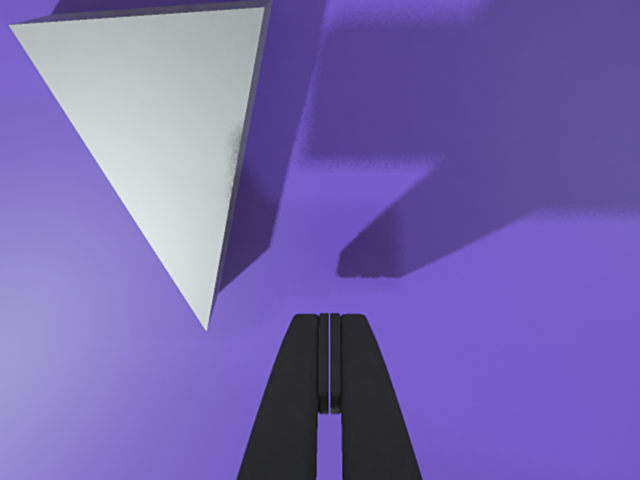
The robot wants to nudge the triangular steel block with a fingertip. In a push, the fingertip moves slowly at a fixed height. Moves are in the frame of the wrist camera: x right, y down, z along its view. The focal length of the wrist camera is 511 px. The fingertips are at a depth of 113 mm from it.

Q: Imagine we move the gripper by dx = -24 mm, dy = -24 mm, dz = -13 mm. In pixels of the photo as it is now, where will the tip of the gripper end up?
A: (206, 211)

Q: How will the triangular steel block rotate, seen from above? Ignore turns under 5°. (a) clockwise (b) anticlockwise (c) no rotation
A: a

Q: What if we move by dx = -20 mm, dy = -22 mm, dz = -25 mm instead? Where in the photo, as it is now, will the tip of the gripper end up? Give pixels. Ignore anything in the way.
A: (218, 220)

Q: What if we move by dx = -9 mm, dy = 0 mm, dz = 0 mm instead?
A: (290, 322)
